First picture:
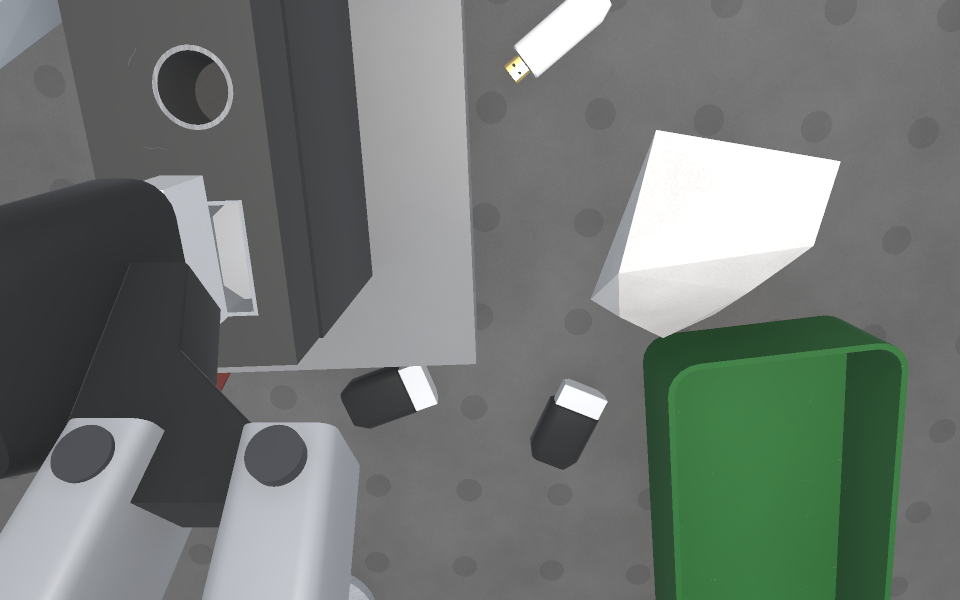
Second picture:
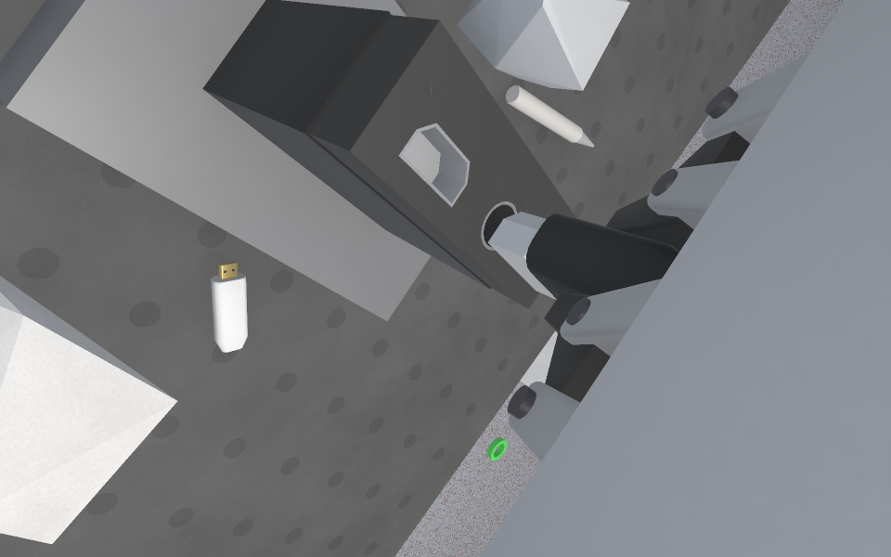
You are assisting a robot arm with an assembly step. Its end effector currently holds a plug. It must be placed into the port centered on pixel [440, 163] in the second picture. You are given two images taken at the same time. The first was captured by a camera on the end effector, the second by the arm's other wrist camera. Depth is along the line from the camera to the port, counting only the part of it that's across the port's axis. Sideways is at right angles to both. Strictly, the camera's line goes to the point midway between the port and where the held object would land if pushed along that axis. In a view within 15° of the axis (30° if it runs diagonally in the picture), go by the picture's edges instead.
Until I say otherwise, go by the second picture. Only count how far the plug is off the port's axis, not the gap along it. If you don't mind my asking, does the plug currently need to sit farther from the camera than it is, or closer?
closer

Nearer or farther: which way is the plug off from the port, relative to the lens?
Farther

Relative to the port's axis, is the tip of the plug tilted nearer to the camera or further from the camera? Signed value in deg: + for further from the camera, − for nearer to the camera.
6

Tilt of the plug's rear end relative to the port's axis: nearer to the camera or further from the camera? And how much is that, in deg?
6° nearer

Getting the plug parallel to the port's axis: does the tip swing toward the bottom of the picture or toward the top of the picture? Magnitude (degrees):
4° up

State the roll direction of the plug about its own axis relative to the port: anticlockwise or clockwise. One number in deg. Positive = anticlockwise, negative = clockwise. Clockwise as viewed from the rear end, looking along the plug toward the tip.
-2

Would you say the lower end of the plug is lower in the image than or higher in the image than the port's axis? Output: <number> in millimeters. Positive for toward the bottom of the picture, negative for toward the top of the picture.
10.0

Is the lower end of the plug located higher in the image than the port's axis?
No
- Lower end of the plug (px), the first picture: [183, 248]
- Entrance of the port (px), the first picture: [220, 260]
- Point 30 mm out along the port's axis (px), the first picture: [128, 303]
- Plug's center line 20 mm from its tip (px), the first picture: [89, 302]
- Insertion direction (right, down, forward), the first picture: [0.00, -0.27, 0.96]
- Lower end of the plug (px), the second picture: [525, 249]
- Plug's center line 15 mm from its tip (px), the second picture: [582, 270]
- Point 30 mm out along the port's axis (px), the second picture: [538, 200]
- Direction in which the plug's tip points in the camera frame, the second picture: [-0.61, -0.31, 0.73]
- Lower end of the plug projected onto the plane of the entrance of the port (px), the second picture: [437, 207]
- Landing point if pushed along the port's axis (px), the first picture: [258, 221]
